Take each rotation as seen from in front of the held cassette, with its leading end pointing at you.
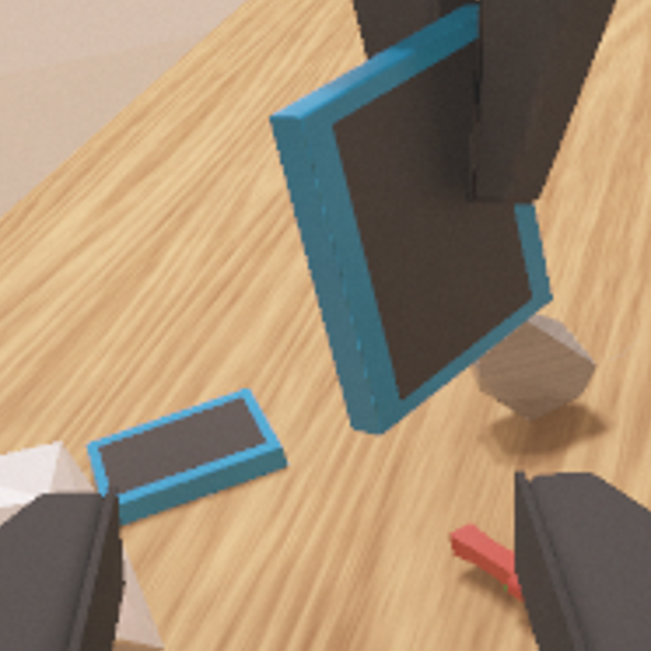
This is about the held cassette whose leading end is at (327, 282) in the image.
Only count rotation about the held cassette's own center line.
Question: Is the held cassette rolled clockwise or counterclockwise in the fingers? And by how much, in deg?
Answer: Clockwise, 2 deg
